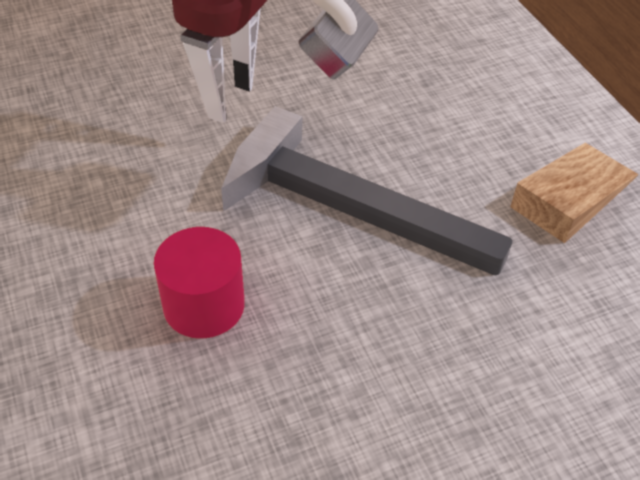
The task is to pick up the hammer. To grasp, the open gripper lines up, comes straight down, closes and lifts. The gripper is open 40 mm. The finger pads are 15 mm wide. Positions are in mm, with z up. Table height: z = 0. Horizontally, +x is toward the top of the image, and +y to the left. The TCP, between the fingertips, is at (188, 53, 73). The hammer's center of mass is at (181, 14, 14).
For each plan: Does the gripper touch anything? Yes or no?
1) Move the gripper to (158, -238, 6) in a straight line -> Yes
